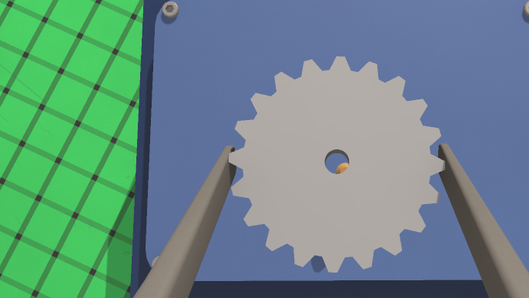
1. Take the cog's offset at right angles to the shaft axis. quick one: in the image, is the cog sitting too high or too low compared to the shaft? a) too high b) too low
a
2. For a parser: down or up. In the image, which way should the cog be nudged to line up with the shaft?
down
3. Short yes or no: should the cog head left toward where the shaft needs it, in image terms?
No
